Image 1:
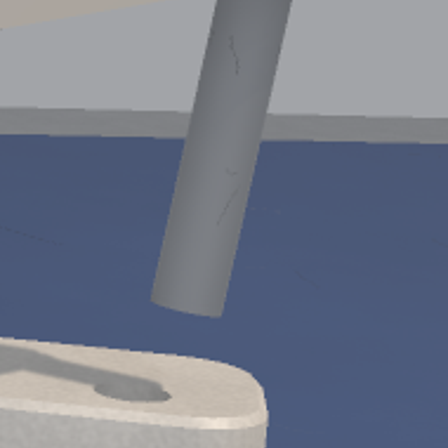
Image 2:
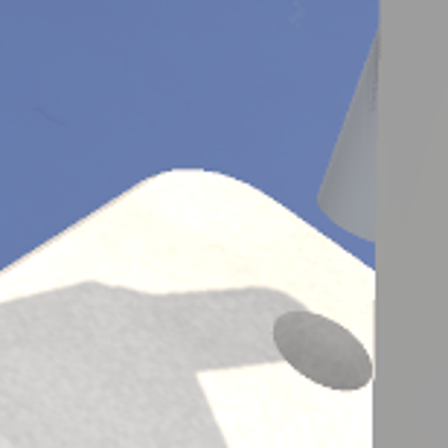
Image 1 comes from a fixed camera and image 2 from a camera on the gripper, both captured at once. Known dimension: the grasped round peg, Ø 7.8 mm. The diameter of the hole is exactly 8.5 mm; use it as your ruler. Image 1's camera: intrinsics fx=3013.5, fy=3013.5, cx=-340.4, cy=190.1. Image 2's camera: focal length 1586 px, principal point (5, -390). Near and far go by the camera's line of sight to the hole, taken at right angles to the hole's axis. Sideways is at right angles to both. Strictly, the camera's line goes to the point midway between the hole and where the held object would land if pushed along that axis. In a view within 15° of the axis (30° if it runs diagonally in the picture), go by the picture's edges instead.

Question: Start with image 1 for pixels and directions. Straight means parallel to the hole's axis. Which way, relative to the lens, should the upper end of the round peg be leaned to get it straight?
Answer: Toward the lens

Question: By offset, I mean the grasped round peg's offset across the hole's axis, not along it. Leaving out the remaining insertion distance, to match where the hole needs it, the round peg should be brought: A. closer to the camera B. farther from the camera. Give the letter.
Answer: A

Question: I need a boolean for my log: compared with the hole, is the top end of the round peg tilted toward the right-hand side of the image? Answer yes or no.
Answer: yes

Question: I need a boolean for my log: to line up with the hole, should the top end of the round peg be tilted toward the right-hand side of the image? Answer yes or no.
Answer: no

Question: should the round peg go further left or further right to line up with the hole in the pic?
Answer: further left
